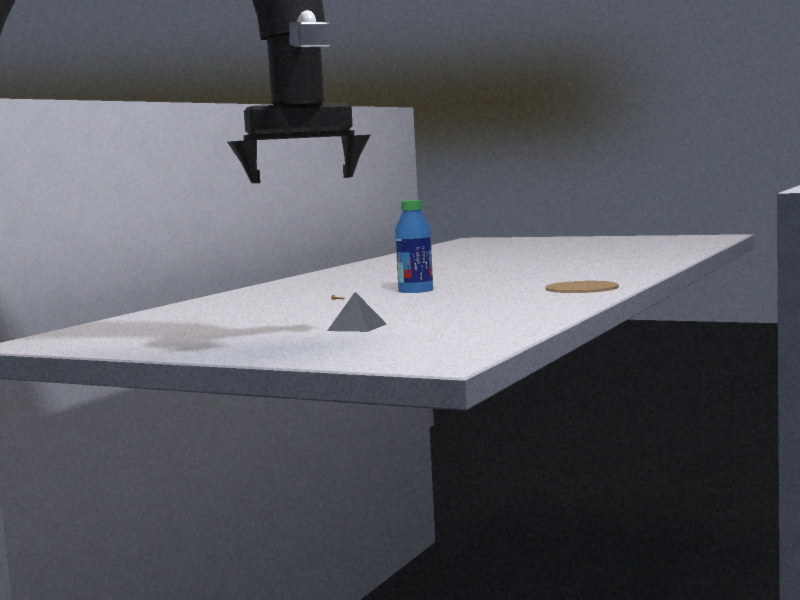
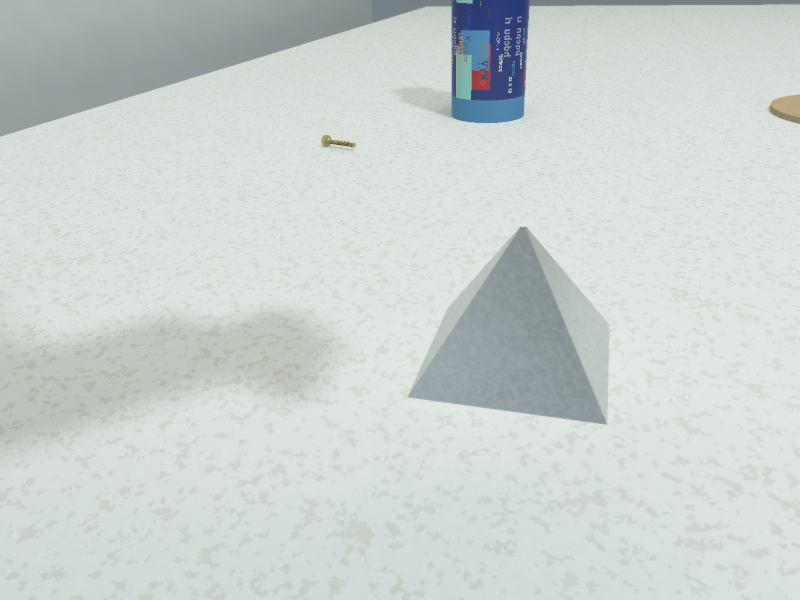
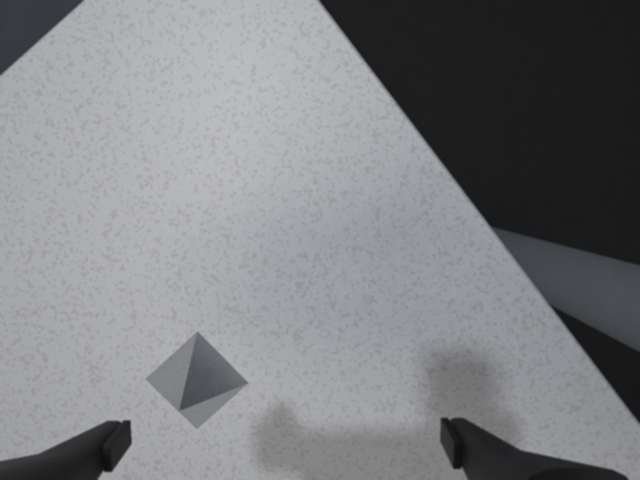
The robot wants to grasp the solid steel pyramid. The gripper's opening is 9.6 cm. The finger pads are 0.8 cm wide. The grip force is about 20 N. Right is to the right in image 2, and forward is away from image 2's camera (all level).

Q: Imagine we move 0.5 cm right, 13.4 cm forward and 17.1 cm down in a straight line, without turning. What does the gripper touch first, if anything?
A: Nothing
